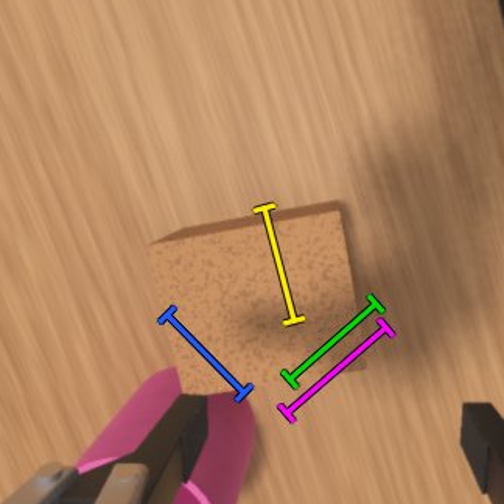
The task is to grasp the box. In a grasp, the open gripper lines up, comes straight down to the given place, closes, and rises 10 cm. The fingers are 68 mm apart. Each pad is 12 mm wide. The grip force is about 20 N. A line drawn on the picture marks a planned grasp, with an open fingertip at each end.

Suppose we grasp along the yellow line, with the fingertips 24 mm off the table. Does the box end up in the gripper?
No.
